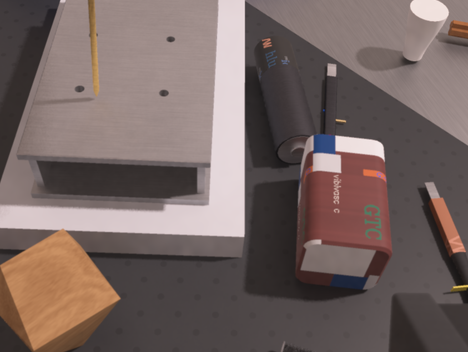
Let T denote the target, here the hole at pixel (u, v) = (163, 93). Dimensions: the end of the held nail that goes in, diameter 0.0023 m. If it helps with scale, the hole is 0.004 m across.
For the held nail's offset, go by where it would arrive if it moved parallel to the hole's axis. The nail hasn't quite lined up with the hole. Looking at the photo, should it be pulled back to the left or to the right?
It should be pulled back to the right.
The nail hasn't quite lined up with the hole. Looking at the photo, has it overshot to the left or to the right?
It has overshot to the left.
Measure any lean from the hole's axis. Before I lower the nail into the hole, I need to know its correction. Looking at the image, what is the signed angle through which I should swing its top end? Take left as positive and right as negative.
5°
